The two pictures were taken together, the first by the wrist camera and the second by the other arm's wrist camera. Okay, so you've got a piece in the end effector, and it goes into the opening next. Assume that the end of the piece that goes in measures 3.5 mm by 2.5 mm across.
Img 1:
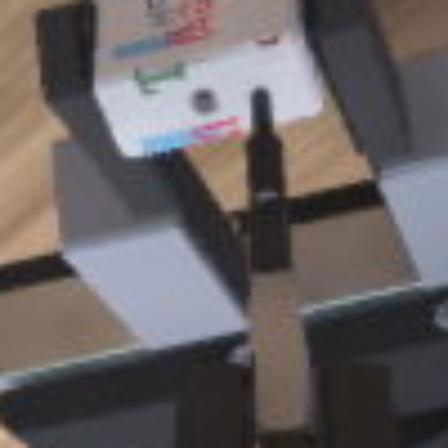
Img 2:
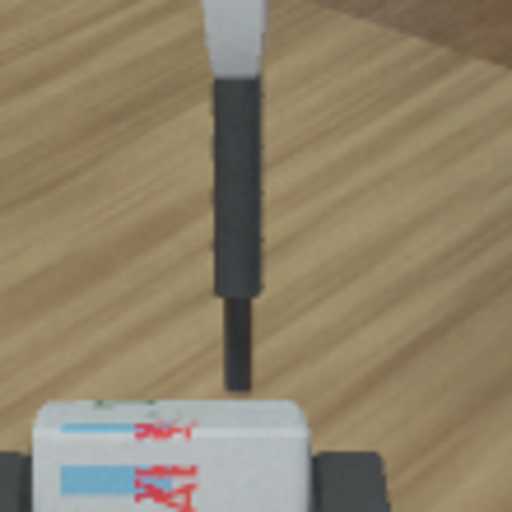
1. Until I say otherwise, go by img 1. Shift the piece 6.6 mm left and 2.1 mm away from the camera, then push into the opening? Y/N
No. Tilt the piece's rear end 3 degrees towards the camera, pivoting on its tip. Roll it 9 degrees counterclockwise, as seen from its rear end. Then make that move, and slide it straight in.
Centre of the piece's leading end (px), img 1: (260, 98)
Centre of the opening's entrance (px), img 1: (204, 102)
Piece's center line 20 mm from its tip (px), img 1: (269, 222)
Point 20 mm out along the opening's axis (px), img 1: (208, 219)
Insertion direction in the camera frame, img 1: [-0.06, -0.69, 0.72]
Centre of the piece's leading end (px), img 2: (238, 389)
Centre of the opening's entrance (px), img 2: (164, 414)
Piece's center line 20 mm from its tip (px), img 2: (238, 175)
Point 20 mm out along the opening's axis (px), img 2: (163, 199)
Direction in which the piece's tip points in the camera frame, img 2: [0.01, 0.98, 0.20]
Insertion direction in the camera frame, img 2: [0.00, 0.99, 0.15]
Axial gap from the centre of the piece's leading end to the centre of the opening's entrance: 2.2 mm
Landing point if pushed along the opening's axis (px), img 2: (238, 413)
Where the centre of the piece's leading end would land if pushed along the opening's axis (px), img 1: (259, 85)
